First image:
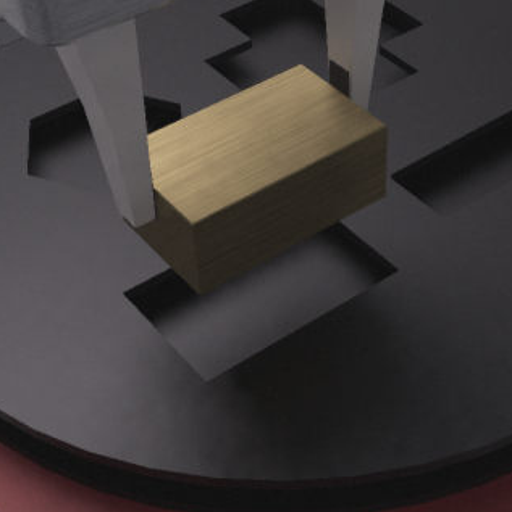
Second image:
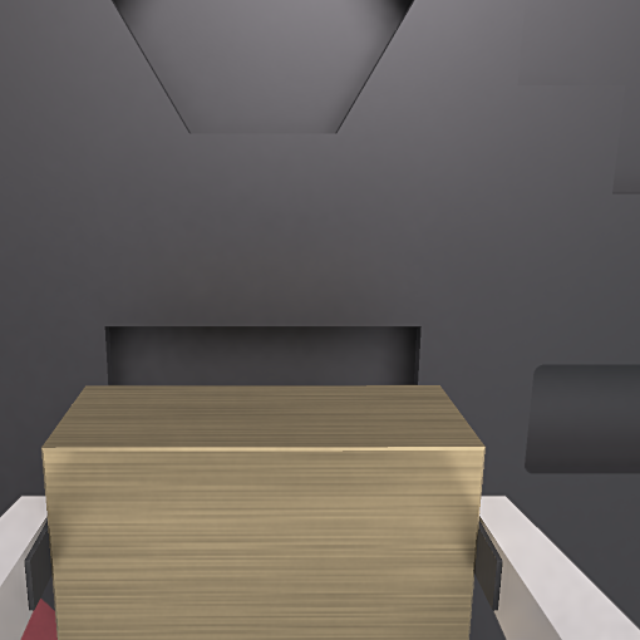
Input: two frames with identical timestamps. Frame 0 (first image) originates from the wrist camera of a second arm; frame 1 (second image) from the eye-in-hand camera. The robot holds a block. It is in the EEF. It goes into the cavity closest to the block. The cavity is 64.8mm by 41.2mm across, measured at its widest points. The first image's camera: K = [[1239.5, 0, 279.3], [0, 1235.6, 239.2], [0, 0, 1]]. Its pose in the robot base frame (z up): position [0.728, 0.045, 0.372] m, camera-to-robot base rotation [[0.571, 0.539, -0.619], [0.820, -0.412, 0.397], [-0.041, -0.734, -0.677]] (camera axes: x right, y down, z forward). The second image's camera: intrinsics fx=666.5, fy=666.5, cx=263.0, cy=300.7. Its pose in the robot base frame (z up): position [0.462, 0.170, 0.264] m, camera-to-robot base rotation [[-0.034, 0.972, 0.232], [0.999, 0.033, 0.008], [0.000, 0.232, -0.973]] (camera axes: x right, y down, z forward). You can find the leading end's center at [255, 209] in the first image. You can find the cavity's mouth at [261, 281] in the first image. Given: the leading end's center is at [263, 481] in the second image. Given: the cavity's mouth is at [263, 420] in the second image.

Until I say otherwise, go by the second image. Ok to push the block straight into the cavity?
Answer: Yes. It's lined up and straight, so slide it straight in.
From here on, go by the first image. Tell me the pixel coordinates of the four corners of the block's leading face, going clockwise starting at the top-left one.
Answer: [123, 221], [303, 133], [385, 196], [200, 296]
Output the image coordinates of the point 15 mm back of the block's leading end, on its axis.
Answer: [252, 164]
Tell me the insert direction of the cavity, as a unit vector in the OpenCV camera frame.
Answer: [0.04, 0.73, 0.68]
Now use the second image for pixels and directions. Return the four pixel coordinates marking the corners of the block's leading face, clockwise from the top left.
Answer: [86, 385], [439, 384], [427, 571], [98, 571]
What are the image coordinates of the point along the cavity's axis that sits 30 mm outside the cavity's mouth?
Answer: [263, 492]
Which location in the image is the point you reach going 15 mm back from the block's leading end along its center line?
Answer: [263, 530]
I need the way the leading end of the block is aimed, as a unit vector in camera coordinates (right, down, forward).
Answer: [0.00, -0.23, 0.97]
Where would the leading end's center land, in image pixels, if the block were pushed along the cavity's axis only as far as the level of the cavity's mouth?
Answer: [263, 419]
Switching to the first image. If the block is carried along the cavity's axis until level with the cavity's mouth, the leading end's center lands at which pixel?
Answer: [260, 281]
